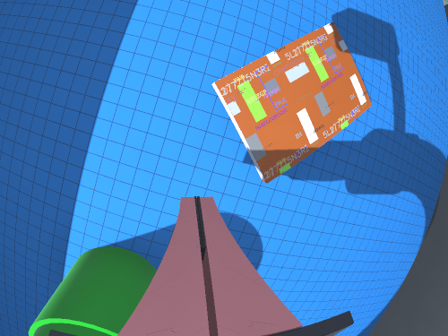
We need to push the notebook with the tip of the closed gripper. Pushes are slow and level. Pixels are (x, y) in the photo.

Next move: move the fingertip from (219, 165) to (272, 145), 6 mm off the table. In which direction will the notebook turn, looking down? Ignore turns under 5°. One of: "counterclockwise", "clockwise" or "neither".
counterclockwise
